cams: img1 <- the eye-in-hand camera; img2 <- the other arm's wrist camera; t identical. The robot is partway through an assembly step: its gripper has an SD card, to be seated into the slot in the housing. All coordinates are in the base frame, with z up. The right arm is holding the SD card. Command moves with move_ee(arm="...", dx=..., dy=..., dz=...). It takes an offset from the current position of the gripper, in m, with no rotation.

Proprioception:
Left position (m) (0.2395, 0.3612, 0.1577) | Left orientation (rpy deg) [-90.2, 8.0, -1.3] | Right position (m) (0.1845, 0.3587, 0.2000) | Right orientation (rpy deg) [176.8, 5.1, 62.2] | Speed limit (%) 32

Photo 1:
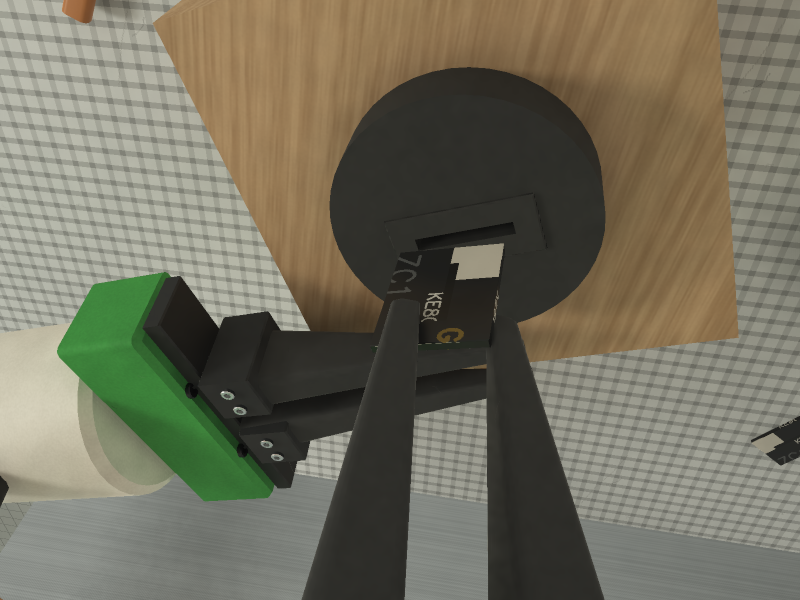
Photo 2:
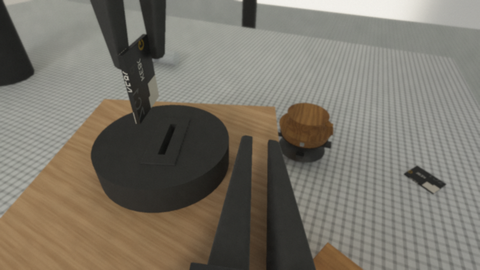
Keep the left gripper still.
move_ee(arm="left", dx=0.0000, dy=0.0000, dz=0.0000)

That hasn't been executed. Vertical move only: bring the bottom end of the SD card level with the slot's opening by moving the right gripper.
move_ee(arm="right", dx=0.0000, dy=0.0000, dz=-0.0167)
